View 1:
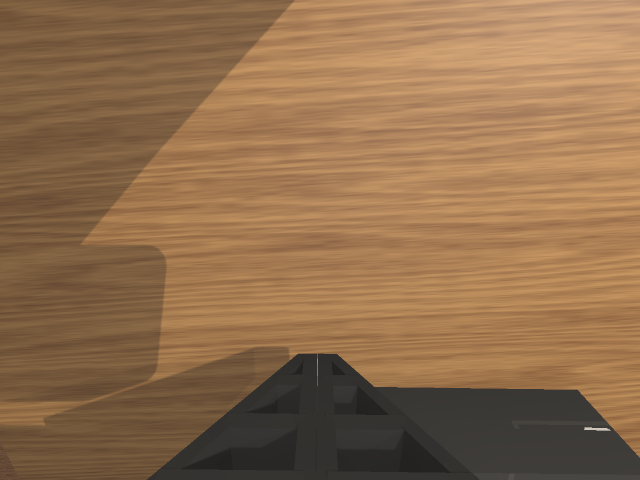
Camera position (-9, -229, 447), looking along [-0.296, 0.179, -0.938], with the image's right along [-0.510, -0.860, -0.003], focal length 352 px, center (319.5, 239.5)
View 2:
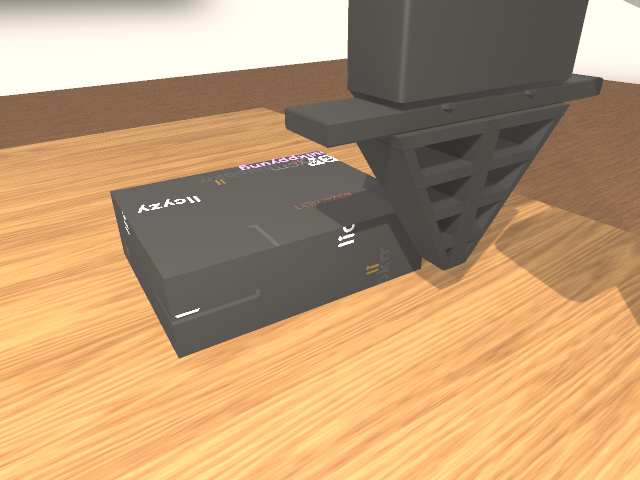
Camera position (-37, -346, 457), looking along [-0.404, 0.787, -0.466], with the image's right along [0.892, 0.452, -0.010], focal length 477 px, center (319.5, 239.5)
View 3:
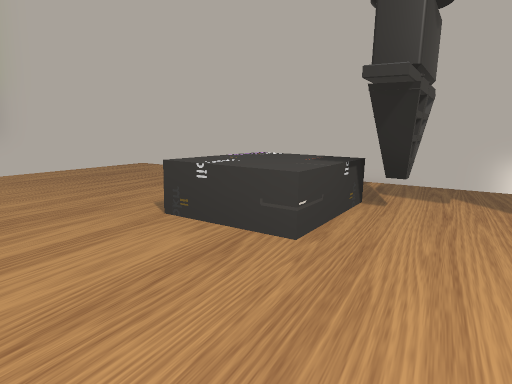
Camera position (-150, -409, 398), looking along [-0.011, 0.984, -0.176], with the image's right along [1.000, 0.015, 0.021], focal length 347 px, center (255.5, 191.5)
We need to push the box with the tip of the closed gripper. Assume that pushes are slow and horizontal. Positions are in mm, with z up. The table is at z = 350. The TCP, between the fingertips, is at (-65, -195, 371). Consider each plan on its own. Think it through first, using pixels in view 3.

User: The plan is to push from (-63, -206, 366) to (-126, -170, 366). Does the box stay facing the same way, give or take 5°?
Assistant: Center of mass: (273, 183)
Path: (407, 187) to (294, 177)
Looking along the push, its line passes 27 mm right of the center of mass.
Pushing on the right turns it counterclockwise.
Answer: No.

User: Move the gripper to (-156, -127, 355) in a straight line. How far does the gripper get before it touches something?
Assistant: Path of the gripper's tip: (397, 177) to (253, 183)
Height above the table: 21 mm to 5 mm
After 18 mm, a finger hits the box at (354, 160).
Answer: About 18 mm

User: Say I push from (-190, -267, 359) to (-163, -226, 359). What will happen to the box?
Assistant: Center of mass: (273, 183)
Path: (166, 222) to (236, 203)
The line of the push goes through the center of mass.
That leaves almost no lever to turn it.
Answer: It slides along with almost no turn.

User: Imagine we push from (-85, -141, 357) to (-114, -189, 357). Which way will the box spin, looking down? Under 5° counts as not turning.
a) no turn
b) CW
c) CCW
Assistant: Center of mass: (273, 183)
Path: (344, 185) to (316, 195)
Looking along the push, its line passes 21 mm left of the center of mass.
Pushing on the left turns it clockwise.
Answer: b
